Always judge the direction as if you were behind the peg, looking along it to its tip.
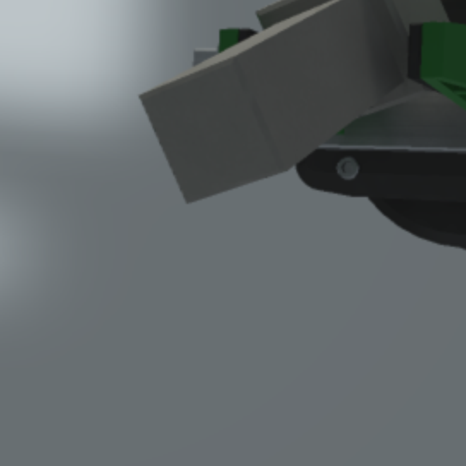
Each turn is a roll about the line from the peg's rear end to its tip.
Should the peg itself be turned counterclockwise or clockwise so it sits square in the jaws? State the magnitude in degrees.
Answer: 19.4° counterclockwise
